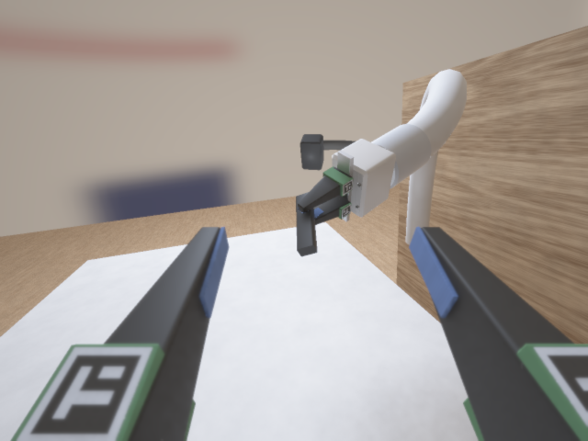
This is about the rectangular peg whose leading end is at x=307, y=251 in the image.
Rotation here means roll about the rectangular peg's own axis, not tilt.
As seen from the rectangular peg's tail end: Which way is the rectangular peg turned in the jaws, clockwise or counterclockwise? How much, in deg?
clockwise, 18°
